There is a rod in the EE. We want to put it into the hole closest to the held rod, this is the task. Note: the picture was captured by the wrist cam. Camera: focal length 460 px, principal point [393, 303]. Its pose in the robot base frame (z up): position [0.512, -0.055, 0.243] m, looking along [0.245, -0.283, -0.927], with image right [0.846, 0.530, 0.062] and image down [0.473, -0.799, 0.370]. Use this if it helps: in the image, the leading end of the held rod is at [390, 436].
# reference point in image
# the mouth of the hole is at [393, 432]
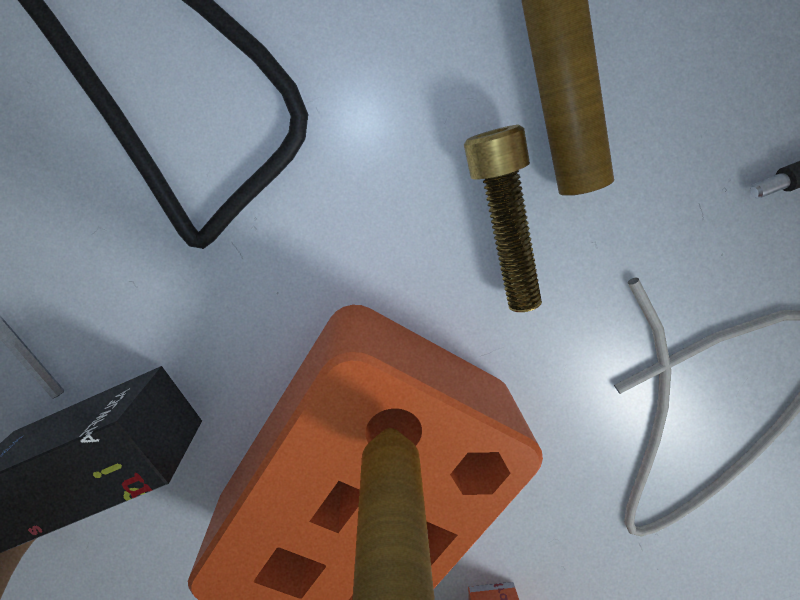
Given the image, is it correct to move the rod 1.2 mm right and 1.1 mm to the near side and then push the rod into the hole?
No. Tilt the rod's rear end 2° right, pivoting on its tip. Then make that move, and guide it straight in.
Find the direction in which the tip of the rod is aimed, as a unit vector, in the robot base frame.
[0.04, 0.02, -1.00]
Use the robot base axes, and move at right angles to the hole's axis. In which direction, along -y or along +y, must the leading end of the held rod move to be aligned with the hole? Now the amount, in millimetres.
+y, 1.6 mm
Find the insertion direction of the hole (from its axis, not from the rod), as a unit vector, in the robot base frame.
[0.00, 0.00, -1.00]
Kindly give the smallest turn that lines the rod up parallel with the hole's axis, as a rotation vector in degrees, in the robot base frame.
[-1, 2, 0]
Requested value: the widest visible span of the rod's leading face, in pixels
20 px
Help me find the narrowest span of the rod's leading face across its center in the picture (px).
16 px
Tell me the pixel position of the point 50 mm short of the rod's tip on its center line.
[393, 585]
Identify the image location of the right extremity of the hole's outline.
[422, 429]
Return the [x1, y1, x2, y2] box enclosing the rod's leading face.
[380, 428, 400, 444]
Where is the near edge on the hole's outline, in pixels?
[391, 408]
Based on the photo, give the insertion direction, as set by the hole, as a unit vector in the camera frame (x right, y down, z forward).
[-0.06, -0.37, 0.93]
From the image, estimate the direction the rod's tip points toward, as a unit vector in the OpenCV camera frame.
[-0.02, -0.37, 0.93]
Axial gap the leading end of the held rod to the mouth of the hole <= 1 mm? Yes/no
Yes
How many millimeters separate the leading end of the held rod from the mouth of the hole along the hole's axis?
0.3 mm
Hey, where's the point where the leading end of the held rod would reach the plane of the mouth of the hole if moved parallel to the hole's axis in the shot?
[390, 435]
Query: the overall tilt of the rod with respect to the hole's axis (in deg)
2°
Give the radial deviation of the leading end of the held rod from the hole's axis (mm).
1.7 mm
